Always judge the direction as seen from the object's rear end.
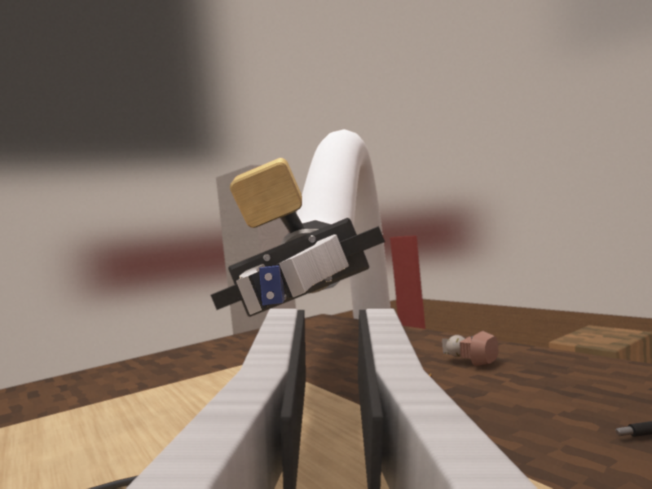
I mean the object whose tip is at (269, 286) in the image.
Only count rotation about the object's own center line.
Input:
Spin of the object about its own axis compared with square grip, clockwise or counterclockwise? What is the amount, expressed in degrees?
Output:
16° counterclockwise
